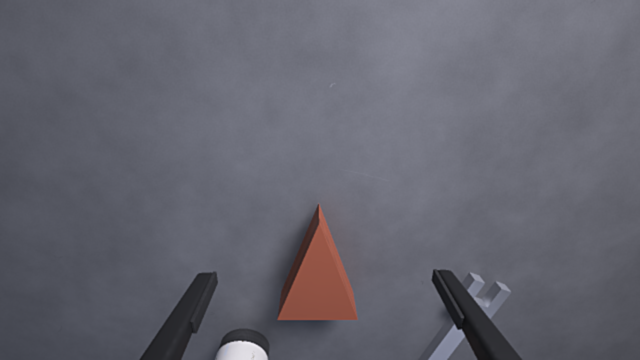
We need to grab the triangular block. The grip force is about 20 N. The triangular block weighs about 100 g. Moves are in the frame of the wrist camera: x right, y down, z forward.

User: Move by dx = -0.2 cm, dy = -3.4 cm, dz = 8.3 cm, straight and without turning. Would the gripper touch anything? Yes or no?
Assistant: No

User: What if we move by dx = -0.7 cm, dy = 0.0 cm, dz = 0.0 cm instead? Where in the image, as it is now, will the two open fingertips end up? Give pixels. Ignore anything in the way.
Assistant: (196, 277) and (411, 274)

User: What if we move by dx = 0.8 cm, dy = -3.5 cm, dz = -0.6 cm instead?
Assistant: (234, 176) and (461, 175)
